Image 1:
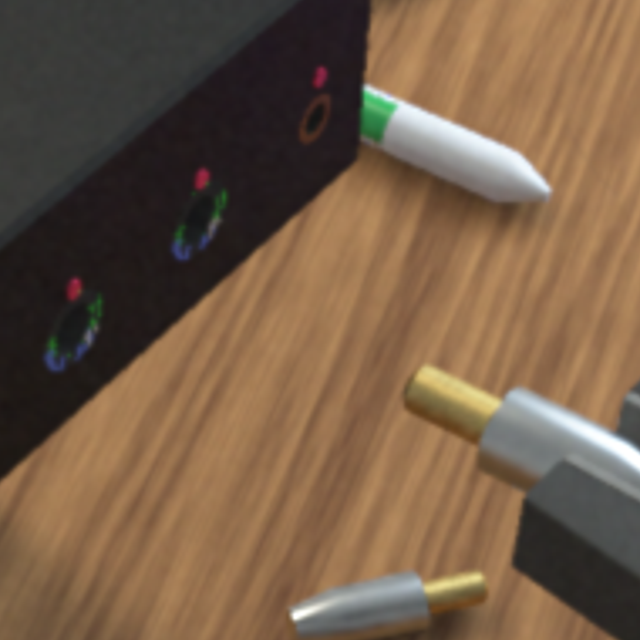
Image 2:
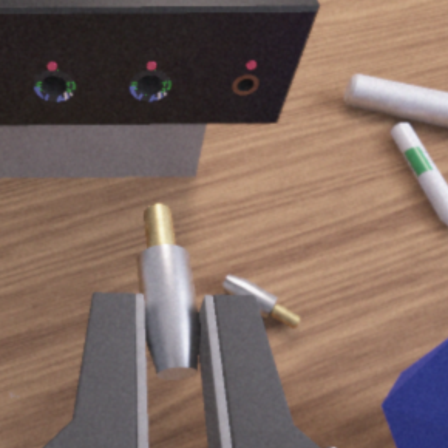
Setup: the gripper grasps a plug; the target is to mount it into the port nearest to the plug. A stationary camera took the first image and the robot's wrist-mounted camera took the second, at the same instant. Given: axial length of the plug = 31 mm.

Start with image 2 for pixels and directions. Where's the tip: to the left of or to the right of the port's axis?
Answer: left

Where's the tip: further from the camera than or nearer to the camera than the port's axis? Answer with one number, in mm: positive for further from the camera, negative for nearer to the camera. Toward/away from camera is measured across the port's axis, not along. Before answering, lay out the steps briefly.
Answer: Image 2: tip at [156, 209], port at [149, 85]
Image 1: tip at [412, 384], port at [198, 220]
Let g be the gap along the axis, d the offset away from image 2's camera, and s the offset to the right in image 2
s ≈ -0.9 mm
In image 2 it looks 24.5 mm out along the axis: 0.66 g + 0.75 d = 24.5
In image 1 it looks 28.2 mm out along the axis: 0.9 g + 0.36 d + 0.26 s = 28.2
Solving: g = 28.6 mm, d = 7.5 mm
=> +7.5

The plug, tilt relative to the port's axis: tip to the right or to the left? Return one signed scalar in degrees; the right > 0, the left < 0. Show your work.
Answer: Tip at [156, 209]
30 mm back along its center line: [176, 364]
If it were straight, that would be at [169, 364]
The difference has a component of 6.4 px to the right
At about 6.3 px/mm, that's 6.4 / 6.3 = 1.0 mm
Its back end leans asin(1.0 / 30) = 2° that way, so its tip points to the left
=> -2
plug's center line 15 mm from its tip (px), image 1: [534, 445]
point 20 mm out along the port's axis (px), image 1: [349, 298]
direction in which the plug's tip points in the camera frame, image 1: [-0.80, -0.46, 0.38]
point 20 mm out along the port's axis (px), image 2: [156, 151]
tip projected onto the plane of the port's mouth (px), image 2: [148, 109]
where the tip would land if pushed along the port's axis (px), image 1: [197, 271]
